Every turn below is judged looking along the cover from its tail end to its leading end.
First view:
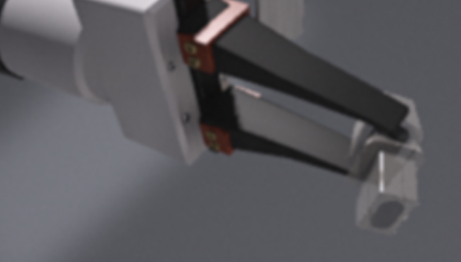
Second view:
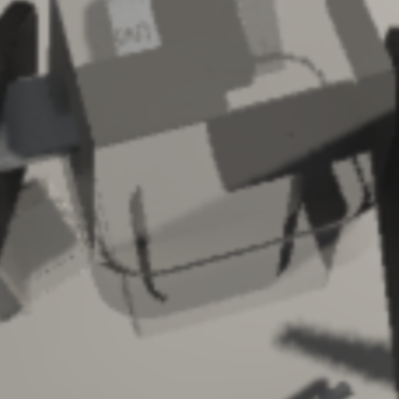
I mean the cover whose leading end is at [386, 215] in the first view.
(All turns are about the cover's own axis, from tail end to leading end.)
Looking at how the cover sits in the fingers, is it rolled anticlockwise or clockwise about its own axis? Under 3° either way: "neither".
anticlockwise
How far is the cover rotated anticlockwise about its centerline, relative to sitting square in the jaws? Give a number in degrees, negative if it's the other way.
20
